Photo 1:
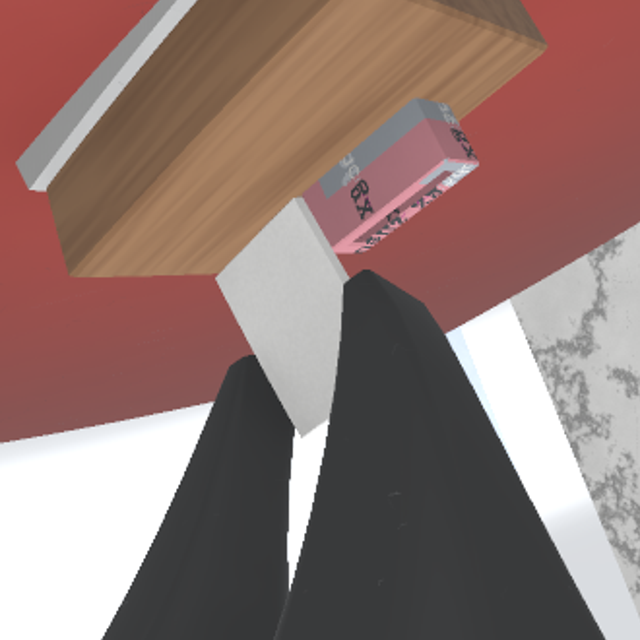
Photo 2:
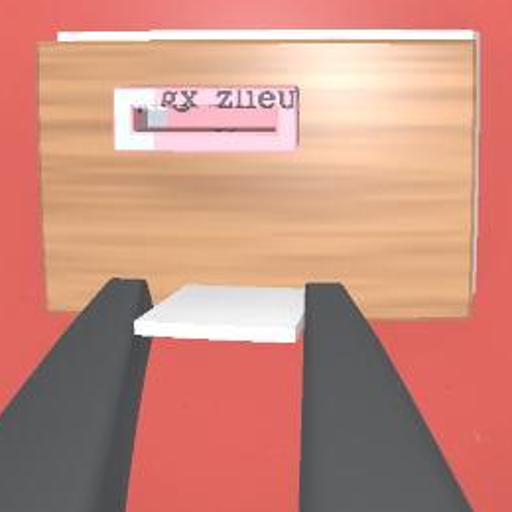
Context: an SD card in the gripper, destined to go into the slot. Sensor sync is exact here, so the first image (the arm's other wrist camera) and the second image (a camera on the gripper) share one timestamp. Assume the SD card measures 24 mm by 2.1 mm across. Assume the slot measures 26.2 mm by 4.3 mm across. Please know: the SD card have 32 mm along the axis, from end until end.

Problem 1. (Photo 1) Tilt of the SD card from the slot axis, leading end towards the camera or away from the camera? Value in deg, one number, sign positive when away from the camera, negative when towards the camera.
-1.1
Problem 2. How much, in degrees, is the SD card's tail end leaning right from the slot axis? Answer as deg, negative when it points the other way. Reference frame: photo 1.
6.3
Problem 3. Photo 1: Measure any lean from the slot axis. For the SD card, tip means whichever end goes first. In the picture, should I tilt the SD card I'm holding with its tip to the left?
No
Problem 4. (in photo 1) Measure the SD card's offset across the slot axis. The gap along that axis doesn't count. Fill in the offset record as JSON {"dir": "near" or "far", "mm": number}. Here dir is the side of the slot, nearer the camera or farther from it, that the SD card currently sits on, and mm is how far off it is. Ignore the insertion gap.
{"dir": "near", "mm": 19.6}
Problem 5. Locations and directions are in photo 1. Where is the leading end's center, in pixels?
[256, 238]
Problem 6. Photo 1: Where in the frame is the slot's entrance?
[402, 210]
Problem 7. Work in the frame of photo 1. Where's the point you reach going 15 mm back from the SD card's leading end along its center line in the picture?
[297, 315]
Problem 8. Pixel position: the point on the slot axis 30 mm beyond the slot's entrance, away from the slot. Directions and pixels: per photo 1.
[470, 350]
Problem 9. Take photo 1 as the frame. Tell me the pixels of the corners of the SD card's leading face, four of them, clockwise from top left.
[293, 196], [302, 196], [223, 276], [214, 277]
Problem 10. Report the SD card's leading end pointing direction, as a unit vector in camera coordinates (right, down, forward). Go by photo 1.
[-0.52, -0.78, 0.36]
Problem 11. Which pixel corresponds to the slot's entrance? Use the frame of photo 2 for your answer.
[202, 120]
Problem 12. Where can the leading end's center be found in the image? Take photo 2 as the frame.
[250, 292]
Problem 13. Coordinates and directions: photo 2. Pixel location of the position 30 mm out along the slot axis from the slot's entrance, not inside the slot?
[169, 133]
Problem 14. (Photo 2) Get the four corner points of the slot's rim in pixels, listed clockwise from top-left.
[131, 107], [275, 108], [275, 132], [132, 131]
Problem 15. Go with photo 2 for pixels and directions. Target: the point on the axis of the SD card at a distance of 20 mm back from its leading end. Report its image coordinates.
[229, 315]
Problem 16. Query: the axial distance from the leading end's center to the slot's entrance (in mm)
1.1
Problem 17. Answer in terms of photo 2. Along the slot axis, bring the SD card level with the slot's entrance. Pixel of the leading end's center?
[251, 290]
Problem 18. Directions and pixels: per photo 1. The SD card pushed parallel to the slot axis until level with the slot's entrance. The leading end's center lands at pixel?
[254, 233]
